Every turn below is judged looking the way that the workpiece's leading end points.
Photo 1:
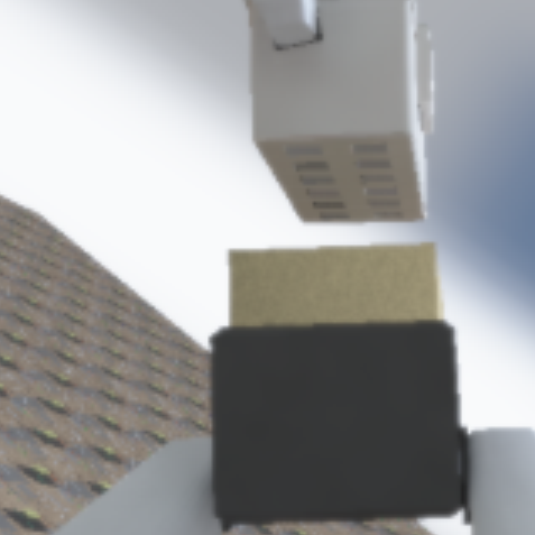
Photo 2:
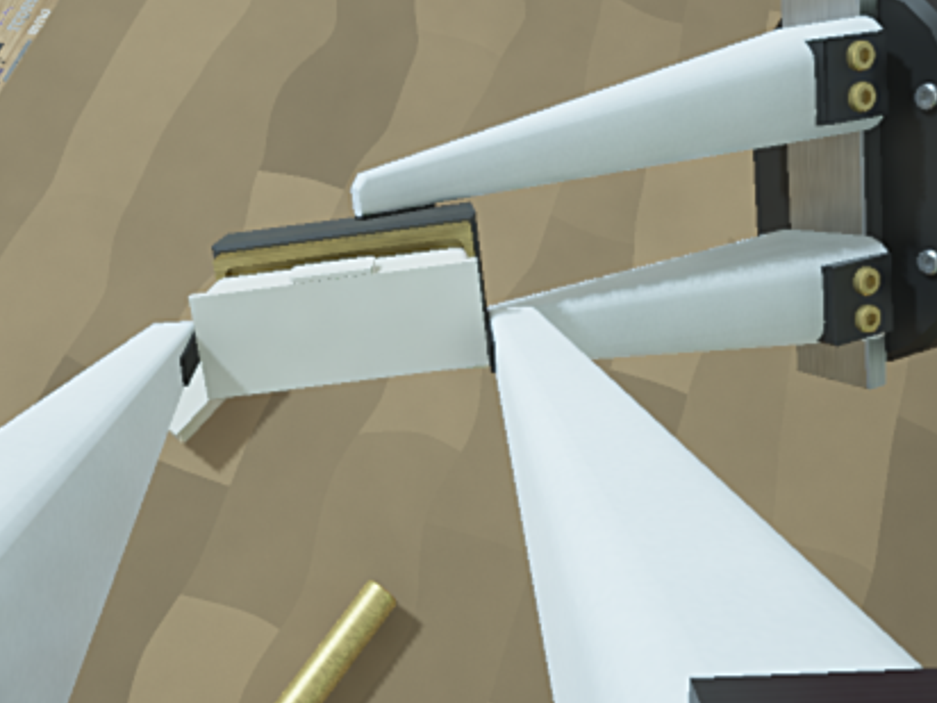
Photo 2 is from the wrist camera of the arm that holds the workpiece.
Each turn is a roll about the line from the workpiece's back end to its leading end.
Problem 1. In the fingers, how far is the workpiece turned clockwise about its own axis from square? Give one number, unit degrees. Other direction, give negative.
-5
